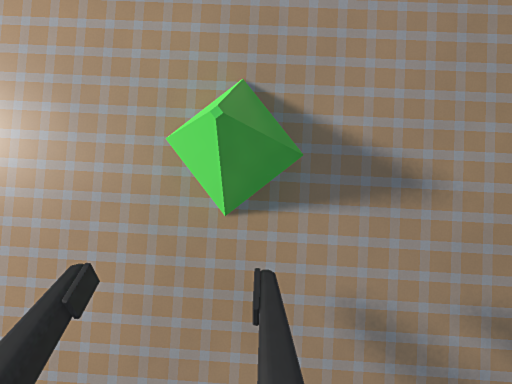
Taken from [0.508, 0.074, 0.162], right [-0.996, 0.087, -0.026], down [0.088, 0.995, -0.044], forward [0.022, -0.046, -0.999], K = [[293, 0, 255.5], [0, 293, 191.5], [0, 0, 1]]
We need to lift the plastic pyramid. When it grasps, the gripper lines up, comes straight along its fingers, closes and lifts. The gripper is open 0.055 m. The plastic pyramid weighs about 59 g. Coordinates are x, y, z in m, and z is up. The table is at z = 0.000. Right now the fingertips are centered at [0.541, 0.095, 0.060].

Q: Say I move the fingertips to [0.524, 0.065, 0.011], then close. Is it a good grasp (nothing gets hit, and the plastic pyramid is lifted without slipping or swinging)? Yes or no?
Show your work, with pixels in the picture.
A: Open fingertips: [177, 190] and [284, 193]
Their height above the table: 0.011 m
Way in: clear.
The fingers overlap it by 0.007 m from their tips.
They meet a corner or a slope.
That's too steep for friction to hold.
Answer: No
